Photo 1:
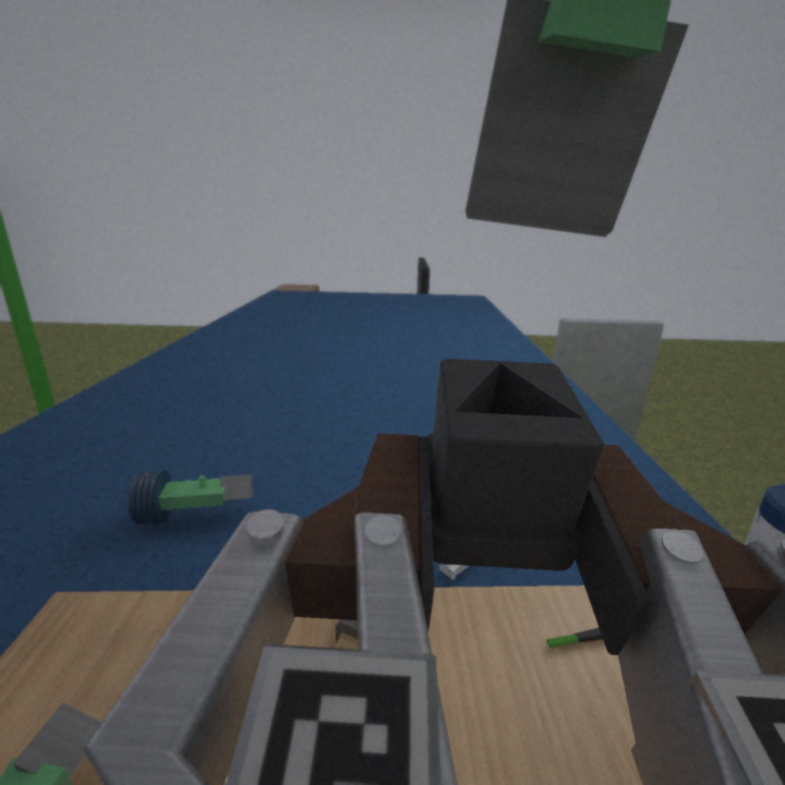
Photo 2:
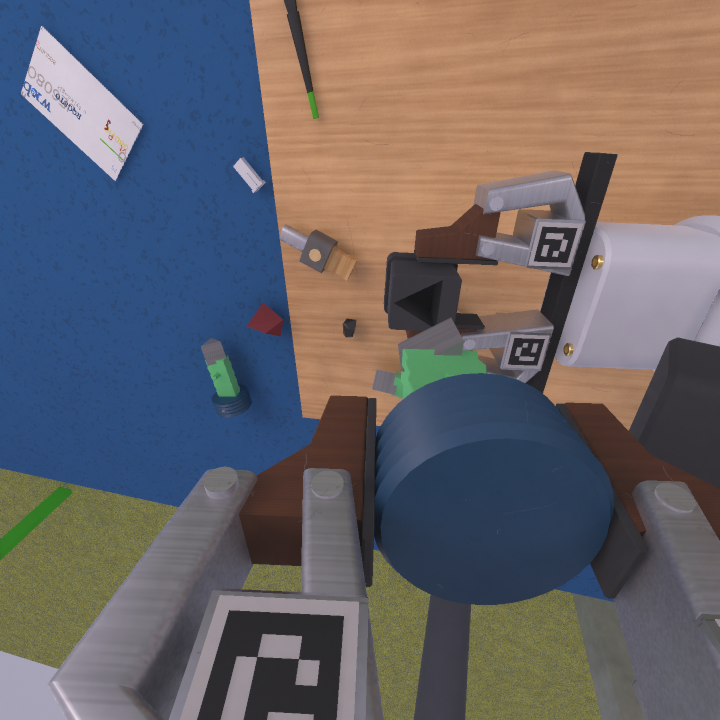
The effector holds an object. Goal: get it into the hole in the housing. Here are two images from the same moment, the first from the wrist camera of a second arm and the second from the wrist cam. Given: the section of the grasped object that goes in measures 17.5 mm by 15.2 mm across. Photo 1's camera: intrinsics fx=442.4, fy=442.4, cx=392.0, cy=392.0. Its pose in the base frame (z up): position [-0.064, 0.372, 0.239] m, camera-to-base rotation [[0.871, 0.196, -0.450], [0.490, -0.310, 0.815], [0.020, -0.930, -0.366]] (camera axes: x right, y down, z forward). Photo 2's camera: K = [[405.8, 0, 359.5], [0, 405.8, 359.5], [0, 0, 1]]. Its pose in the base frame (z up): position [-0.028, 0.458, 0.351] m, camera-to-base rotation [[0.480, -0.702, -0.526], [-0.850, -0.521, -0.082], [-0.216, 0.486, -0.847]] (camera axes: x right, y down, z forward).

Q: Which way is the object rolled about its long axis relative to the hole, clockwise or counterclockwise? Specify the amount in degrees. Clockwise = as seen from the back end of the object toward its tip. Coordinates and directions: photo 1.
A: Counterclockwise, 2°

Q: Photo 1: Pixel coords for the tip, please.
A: (526, 220)

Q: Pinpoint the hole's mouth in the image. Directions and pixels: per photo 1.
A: (511, 395)

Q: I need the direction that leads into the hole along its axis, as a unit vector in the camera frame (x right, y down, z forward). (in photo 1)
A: [-0.03, 0.85, 0.52]

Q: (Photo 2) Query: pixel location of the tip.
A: (431, 343)

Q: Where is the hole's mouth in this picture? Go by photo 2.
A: (424, 304)

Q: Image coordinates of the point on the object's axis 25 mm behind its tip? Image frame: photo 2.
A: (443, 381)

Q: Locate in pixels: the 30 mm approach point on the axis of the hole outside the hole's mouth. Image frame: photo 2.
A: (433, 342)

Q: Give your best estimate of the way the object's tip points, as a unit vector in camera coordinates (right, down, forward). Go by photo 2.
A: [0.04, -0.41, 0.91]

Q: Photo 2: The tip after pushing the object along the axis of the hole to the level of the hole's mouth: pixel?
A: (423, 311)

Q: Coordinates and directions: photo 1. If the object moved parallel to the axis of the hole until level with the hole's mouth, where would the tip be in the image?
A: (495, 394)
